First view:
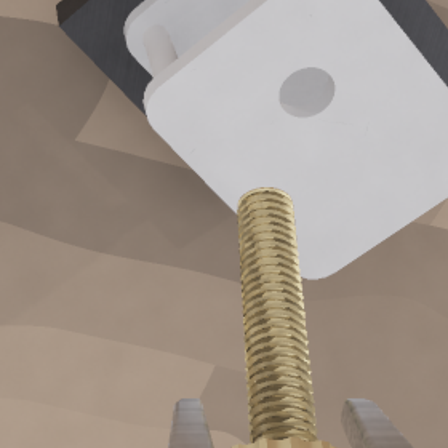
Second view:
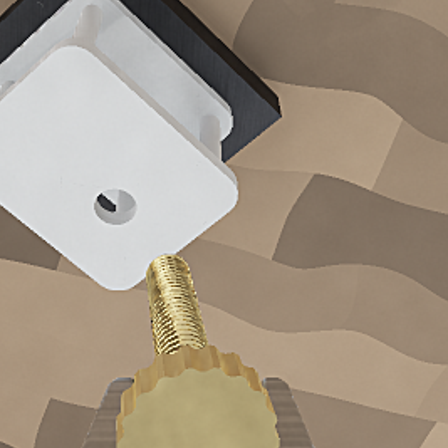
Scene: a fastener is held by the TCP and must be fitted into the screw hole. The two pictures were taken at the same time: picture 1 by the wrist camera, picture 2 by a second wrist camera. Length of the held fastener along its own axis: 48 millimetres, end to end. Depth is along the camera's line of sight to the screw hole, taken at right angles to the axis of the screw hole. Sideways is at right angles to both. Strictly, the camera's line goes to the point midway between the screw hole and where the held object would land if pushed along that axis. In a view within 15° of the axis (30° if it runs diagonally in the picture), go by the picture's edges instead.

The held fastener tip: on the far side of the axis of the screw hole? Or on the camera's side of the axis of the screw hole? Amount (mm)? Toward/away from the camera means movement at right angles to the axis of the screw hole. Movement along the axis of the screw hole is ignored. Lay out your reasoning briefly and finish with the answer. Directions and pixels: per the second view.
The second view: leading end at (167, 274), screw hole at (115, 207)
The first view: leading end at (264, 204), screw hole at (306, 92)
Let g be the gap along the axis, d the offset away from the second view's camera, and s the offset to the right in the second view
s ≈ 11.4 mm
In the second view it looks 10.1 mm out along the axis: 0.58 g + 0.81 d - 0.05 s = 10.1
In the first view it looks 10.8 mm out along the axis: 0.5 g - 0.65 d - 0.57 s = 10.8
Solving: g = 26.8 mm, d = -6.0 mm
So: 6.0 mm to the camera's side

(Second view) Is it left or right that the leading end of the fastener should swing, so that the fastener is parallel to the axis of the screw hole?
Right

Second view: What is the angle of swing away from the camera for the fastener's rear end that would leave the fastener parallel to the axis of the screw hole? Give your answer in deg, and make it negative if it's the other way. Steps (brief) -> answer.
If it were straight, the fastener would be seen about 40° from end-on
It's seen about 24° from end-on
Its rear end leans 40 - 24 = 16° towards the camera, so its leading end points away from the camera
So: +16
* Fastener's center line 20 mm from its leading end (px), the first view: (273, 318)
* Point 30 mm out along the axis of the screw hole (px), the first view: (363, 187)
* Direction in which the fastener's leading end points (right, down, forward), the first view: [0.11, -0.74, 0.66]
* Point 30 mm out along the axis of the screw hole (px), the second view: (98, 308)
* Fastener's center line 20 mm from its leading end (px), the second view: (177, 328)
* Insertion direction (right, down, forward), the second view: [0.00, -0.38, 0.93]
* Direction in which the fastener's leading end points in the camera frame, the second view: [-0.11, -0.10, 0.99]
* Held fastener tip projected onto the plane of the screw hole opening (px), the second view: (172, 188)
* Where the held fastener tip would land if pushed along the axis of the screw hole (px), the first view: (228, 119)
